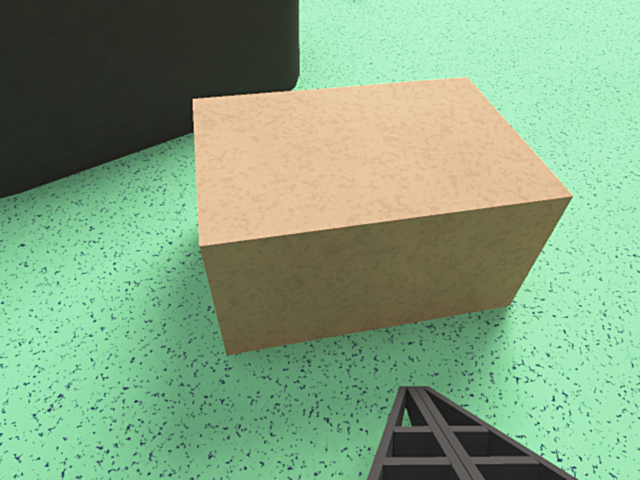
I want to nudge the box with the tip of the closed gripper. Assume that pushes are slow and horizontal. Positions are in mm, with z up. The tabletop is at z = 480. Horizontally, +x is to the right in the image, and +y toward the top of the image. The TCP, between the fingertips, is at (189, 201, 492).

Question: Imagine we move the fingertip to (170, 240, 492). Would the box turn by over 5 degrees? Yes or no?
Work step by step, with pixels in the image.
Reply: The push goes from (413, 395) to (335, 272).
In the image, it goes mostly up.
The center of mass is at (355, 205). Projected to the push's height, it's at (352, 231).
The push's line passes left of the center of mass.
Pushing up, left of the center of mass, turns it clockwise.
Answer: Yes

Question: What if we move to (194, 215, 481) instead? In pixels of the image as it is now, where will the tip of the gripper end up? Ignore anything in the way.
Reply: (417, 366)

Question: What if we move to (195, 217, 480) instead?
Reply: (420, 360)

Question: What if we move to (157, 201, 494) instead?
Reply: (283, 391)

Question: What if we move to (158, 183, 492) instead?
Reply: (286, 473)

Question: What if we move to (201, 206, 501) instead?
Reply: (466, 360)
